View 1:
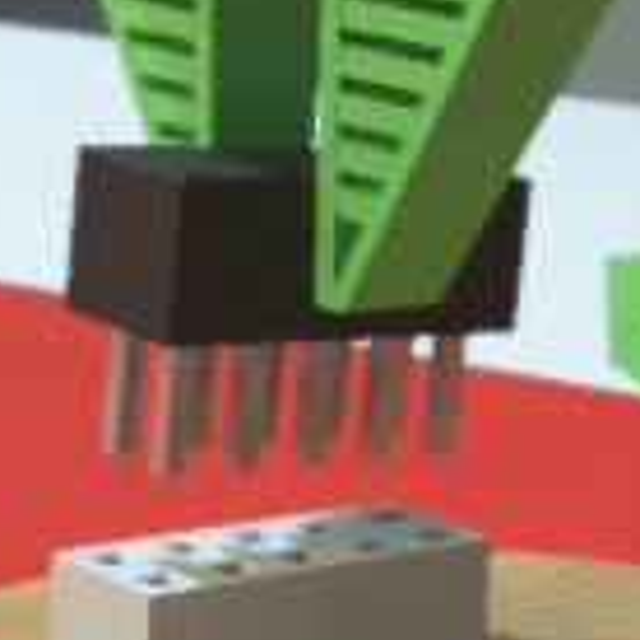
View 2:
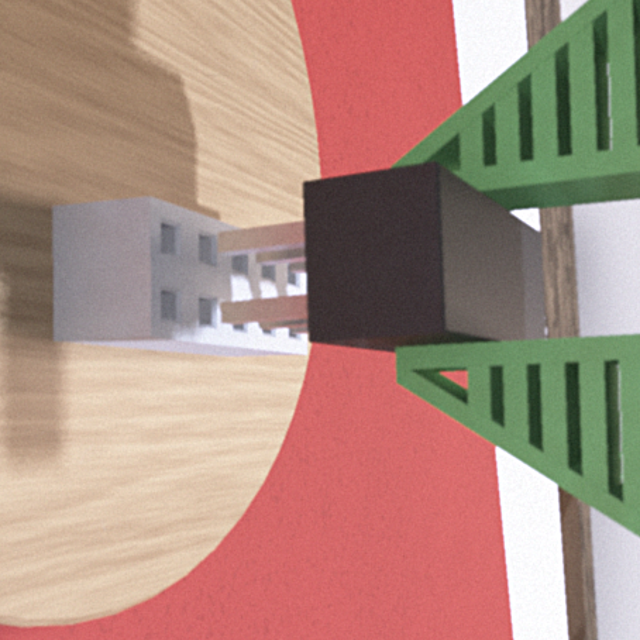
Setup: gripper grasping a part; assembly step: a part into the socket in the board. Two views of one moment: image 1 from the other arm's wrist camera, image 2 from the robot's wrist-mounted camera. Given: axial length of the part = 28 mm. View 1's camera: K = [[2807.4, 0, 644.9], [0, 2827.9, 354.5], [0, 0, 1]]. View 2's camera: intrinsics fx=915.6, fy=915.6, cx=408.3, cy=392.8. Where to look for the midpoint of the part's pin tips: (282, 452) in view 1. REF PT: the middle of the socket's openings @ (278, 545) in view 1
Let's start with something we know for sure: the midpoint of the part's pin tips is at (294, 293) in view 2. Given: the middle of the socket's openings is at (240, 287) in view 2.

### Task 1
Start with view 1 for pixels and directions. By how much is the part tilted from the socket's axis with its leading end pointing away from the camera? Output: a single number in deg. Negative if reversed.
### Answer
0

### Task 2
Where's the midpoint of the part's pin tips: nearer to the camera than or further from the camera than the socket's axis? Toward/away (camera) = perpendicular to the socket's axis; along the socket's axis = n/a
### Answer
further

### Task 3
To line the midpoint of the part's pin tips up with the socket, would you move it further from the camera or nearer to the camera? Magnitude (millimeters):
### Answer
nearer, 1.8 mm

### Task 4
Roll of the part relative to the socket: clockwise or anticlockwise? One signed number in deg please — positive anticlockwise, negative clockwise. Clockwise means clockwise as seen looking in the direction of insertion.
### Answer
0

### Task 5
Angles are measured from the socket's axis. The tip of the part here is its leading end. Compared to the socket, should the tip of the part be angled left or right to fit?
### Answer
Right.

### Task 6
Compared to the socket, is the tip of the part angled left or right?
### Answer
Left.
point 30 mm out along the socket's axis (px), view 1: (291, 236)
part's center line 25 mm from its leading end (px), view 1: (309, 195)
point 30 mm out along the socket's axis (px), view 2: (452, 274)
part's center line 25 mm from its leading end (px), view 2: (476, 275)
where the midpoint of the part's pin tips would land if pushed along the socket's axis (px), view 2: (236, 297)
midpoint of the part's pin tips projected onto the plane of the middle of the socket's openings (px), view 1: (279, 540)
